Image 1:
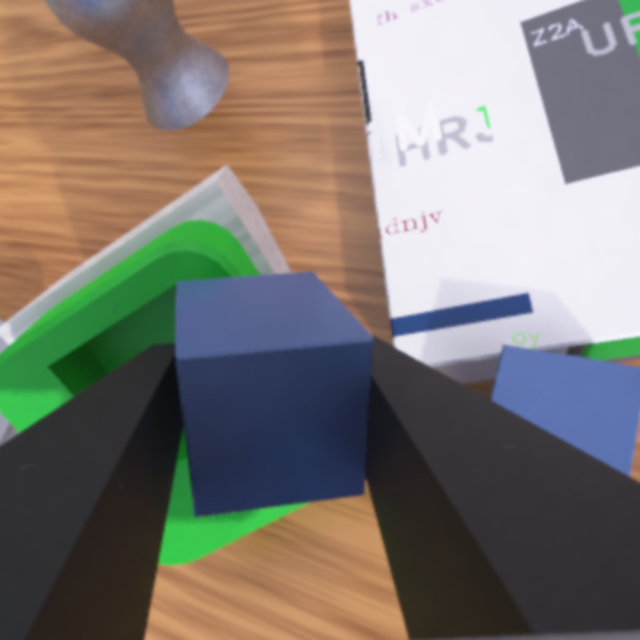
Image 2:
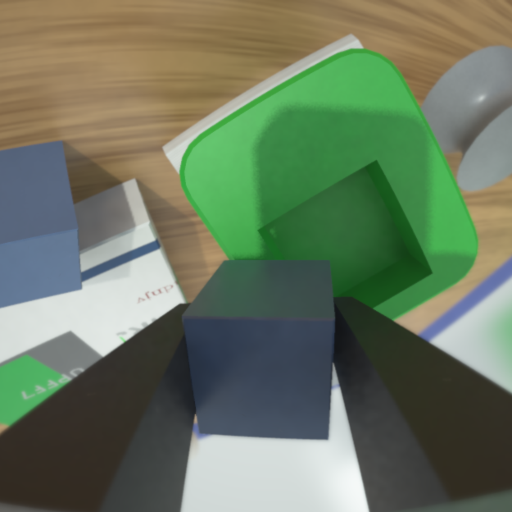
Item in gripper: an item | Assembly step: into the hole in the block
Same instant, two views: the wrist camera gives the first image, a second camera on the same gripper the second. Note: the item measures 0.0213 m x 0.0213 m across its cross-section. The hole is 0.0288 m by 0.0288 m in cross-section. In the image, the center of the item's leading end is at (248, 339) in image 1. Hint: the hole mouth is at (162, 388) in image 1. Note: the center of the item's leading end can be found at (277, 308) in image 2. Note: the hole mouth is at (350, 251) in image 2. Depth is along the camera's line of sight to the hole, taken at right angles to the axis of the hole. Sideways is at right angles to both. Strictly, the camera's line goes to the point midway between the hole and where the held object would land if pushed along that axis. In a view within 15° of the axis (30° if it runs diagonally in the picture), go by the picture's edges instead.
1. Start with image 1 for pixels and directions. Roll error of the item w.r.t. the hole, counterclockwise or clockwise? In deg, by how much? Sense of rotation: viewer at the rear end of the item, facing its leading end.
30° clockwise

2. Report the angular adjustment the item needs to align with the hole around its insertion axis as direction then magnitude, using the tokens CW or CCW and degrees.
CCW 30

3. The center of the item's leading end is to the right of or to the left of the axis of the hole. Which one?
right

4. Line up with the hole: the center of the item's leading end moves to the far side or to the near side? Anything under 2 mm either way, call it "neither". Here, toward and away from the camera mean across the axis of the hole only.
far side

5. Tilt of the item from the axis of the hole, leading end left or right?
left

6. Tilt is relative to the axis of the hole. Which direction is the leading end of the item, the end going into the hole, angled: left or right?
left

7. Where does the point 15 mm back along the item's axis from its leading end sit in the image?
(261, 380)

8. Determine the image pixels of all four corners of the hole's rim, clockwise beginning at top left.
(47, 366), (180, 280), (272, 410), (147, 479)

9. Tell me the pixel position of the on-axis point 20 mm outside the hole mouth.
(140, 452)

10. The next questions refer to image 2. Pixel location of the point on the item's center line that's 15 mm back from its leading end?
(269, 341)

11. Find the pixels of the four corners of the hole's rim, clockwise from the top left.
(257, 230), (376, 159), (433, 273), (324, 335)

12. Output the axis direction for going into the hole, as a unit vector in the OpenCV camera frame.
[-0.02, -0.41, 0.91]

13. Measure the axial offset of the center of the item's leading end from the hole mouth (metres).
0.0044

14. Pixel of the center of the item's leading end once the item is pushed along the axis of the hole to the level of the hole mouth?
(276, 300)

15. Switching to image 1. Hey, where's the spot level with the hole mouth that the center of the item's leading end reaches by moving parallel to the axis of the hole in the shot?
(248, 329)
